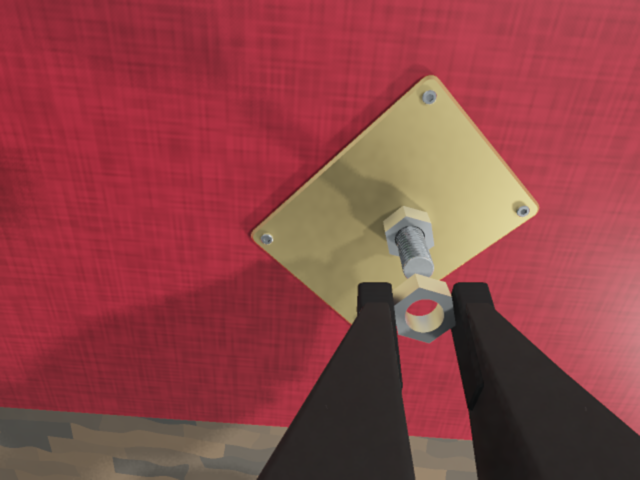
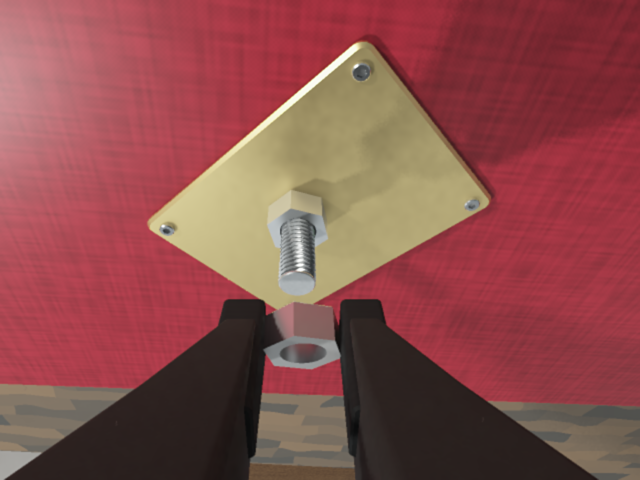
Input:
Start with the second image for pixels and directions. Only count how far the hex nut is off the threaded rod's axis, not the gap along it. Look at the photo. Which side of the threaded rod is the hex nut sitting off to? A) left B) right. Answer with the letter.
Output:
B

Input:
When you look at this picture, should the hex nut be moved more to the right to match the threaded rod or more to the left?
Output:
left

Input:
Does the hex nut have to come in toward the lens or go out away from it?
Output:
out

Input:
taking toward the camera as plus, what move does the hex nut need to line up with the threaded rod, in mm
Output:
-2 mm

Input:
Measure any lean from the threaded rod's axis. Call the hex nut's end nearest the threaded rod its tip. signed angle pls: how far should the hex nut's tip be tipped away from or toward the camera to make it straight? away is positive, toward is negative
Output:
+7.4°

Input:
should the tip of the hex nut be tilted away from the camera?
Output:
yes

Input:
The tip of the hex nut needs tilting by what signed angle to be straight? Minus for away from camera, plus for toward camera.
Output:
-7.4°
